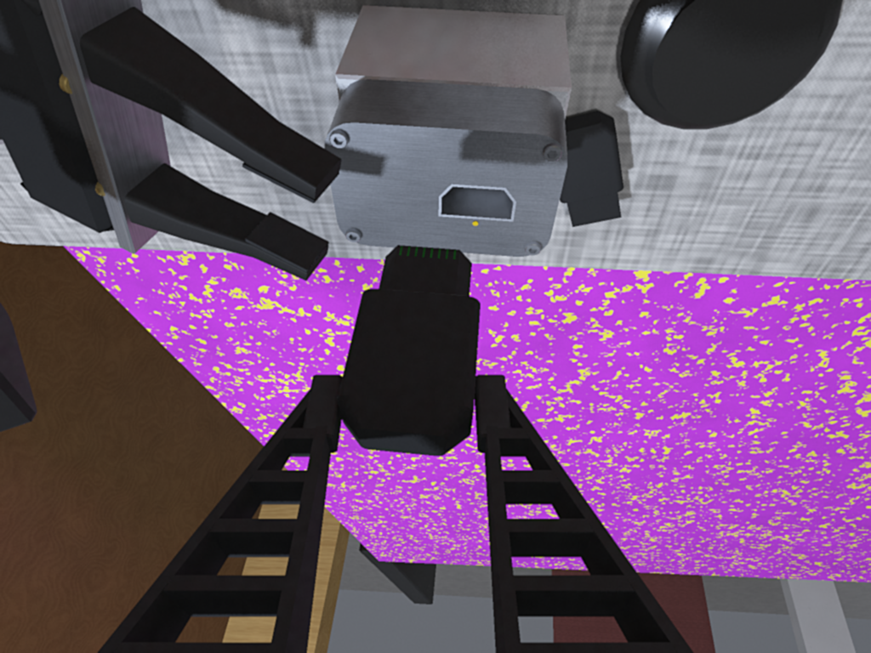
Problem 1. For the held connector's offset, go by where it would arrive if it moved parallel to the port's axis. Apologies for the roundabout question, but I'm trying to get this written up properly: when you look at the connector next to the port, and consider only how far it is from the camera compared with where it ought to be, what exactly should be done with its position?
Move it farther from the camera

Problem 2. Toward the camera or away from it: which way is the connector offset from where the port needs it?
Toward

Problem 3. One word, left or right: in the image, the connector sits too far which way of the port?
left

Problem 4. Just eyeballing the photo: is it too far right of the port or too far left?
It's too far left.
